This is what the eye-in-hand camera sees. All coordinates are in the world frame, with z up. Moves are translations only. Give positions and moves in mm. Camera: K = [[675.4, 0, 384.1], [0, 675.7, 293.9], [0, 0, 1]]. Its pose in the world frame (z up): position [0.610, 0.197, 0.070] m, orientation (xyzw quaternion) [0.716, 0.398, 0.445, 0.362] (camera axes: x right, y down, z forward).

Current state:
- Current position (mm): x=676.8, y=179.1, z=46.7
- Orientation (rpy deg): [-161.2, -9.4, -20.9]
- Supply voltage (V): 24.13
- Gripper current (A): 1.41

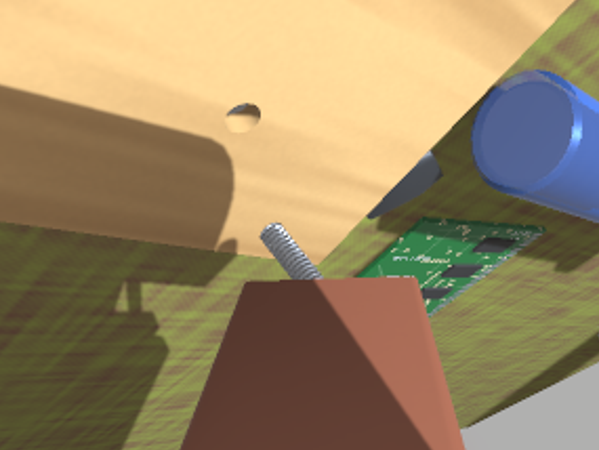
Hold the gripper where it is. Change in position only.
x=0.0, y=0.0, z=0.0
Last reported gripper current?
1.41 A
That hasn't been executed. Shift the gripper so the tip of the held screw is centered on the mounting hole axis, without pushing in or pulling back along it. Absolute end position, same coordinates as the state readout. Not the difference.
x=668.8, y=183.8, z=45.7
